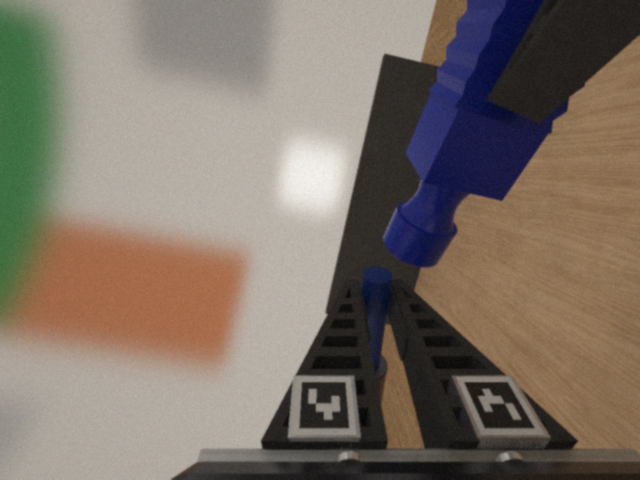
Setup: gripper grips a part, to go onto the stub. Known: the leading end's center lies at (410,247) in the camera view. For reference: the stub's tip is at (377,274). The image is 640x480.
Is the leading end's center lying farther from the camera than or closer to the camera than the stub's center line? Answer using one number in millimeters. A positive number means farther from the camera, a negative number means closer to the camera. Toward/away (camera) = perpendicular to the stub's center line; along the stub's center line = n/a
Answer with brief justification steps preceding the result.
Leading end at (410,247), stub at (377,274)
Gap along the axis ≈ 11.4 mm
Pushed straight on, it lands at (406,271)
Its miss has a component of 7.1 px farther from the camera
Scale that way ≈ 1.4 px/mm
Offset = 7.1 / 1.4 = 5.1 mm
=> +5.1
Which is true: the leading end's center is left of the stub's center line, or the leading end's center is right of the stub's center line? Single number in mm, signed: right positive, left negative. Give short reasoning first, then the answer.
Leading end at (410,247), stub at (377,274)
Gap along the axis ≈ 11.4 mm
Pushed straight on, it lands at (406,271)
Its miss has a component of 28.4 px right
Scale that way ≈ 2.55 px/mm
Offset = 28.4 / 2.55 = 11.1 mm
=> +11.1
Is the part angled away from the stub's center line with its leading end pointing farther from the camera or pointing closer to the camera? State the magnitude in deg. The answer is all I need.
farther, 4 degrees
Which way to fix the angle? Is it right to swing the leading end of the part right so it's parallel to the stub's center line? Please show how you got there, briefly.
Leading end at (410,247)
50 mm back along its center line: (481,116)
If it were straight, that would be at (435,107)
The difference has a component of 46.5 px right
At about 3.6 px/mm, that's 46.5 / 3.6 = 12.9 mm
Its back end leans asin(12.9 / 50) = 15° that way, so its leading end points left
=> yes
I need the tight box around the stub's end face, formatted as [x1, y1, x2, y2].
[363, 266, 392, 283]
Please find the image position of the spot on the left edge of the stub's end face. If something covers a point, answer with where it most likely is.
(363,272)
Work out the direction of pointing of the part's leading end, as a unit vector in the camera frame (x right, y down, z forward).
[-0.23, 0.78, 0.58]
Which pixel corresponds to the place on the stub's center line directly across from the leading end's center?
(380,250)
